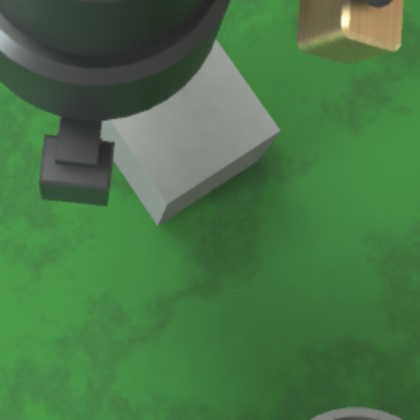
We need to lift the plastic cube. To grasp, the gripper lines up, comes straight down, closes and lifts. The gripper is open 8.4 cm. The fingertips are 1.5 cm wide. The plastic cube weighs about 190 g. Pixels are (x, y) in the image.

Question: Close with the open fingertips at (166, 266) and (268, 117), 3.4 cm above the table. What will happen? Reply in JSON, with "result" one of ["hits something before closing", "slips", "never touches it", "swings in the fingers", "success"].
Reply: {"result": "slips"}
